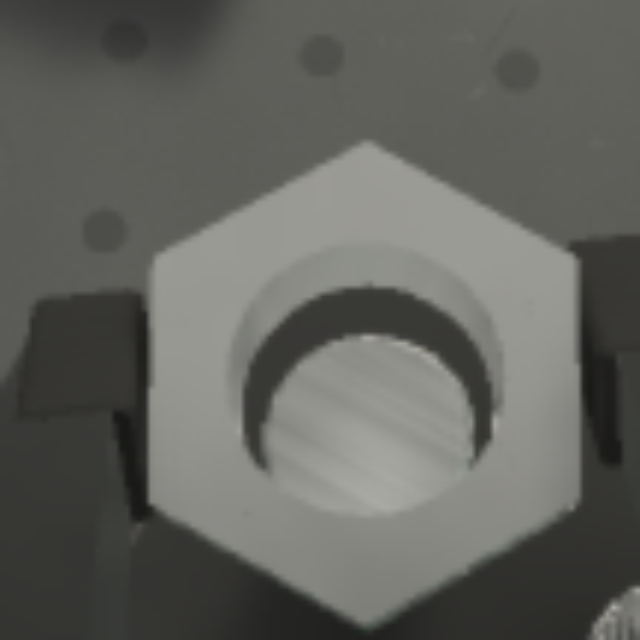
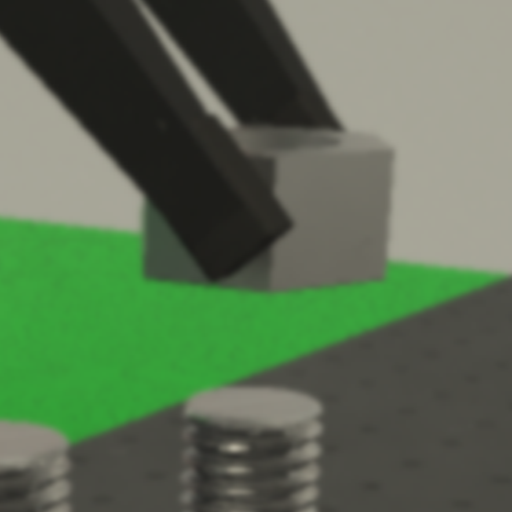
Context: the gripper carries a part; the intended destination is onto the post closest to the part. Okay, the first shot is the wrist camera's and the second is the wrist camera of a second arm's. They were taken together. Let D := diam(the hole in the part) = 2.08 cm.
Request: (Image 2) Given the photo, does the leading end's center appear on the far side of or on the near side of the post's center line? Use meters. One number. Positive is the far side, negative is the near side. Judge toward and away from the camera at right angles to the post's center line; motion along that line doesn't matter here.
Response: 0.000
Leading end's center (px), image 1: (368, 408)
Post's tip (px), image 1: (368, 436)
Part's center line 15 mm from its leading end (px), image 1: (366, 381)
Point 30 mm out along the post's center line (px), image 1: (362, 390)
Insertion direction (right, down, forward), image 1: [-0.06, 0.21, 0.98]
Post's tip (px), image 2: (253, 402)
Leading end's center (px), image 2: (258, 267)
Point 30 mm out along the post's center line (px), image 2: (262, 186)
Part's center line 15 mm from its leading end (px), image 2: (263, 155)
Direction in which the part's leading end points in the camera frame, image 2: [0.00, 0.93, 0.36]
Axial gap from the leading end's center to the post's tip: 0.019 m
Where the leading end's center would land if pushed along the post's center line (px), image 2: (252, 403)
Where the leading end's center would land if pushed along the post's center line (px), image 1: (371, 435)
